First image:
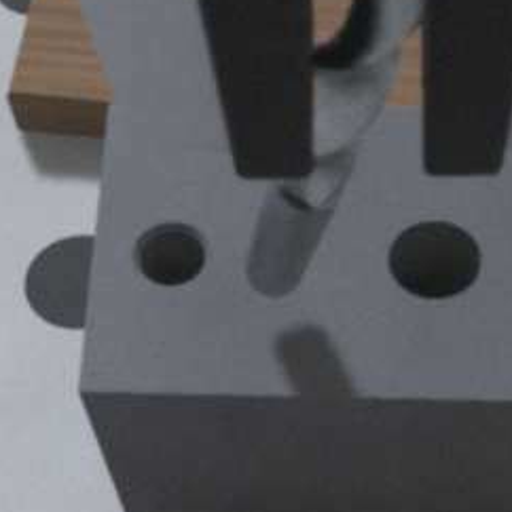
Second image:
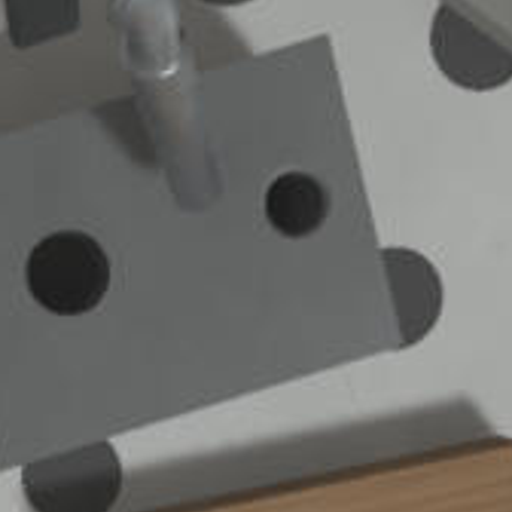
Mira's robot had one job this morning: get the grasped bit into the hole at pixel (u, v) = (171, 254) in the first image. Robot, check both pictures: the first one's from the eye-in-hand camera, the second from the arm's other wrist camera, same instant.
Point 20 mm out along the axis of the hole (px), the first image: [147, 141]
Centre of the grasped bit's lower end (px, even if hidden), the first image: [273, 269]
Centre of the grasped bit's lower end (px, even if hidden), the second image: [198, 188]
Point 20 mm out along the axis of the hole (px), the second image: [333, 191]
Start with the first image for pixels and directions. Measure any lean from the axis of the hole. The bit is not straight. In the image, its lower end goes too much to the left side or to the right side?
left
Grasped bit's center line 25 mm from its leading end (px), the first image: [295, 210]
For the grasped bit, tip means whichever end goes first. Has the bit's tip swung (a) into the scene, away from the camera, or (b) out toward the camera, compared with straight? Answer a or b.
a
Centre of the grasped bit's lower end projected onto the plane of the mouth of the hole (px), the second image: [192, 191]
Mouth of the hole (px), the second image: [295, 201]
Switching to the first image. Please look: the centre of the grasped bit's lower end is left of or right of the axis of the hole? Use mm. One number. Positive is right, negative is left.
12.5
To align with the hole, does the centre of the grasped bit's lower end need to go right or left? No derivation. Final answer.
Left
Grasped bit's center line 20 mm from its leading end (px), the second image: [177, 122]
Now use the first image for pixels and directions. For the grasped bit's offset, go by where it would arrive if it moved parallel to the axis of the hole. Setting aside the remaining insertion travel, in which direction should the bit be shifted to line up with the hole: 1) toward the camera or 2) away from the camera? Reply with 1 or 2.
2
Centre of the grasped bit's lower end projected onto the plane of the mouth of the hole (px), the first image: [275, 293]
